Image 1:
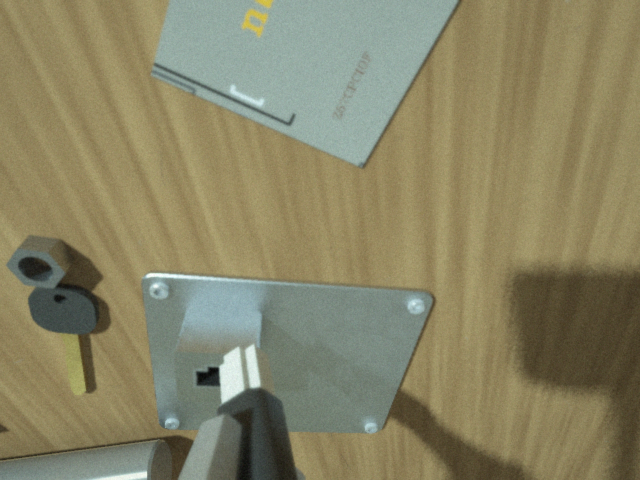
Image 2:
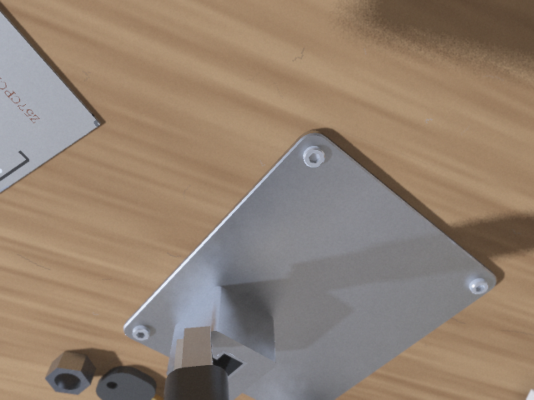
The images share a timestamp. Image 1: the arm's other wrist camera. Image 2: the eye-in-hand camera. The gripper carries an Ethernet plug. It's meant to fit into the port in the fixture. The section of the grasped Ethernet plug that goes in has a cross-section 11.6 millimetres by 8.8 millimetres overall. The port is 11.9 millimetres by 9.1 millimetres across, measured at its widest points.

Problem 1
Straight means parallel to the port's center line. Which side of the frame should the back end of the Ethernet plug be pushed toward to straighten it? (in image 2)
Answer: Left

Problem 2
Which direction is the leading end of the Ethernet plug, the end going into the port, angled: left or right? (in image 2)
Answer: left

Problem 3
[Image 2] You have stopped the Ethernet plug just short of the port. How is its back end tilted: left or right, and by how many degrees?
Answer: Right, 4°

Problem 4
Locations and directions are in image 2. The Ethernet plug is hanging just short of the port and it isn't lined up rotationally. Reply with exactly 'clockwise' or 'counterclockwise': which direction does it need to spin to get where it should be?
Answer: clockwise

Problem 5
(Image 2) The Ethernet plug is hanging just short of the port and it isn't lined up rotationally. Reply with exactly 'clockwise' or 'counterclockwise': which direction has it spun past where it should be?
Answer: counterclockwise

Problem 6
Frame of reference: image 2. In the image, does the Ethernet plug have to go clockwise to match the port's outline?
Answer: Yes.

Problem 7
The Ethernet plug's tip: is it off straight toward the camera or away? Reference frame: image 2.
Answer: Away, by 10°.

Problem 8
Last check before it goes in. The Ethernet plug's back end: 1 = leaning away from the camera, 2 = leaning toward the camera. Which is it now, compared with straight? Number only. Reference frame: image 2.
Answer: 2

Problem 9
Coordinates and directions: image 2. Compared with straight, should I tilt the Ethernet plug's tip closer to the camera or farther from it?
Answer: Closer to the camera.

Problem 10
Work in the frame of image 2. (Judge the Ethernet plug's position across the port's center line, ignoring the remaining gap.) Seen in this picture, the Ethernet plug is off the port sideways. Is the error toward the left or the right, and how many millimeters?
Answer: Toward the left, 6.6 mm

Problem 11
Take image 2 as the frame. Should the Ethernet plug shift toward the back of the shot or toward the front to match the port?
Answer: Toward the back

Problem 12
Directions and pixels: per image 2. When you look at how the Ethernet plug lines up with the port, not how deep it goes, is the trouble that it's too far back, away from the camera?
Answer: No

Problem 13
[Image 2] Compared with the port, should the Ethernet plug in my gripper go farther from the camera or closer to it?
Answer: It should go farther from the camera.
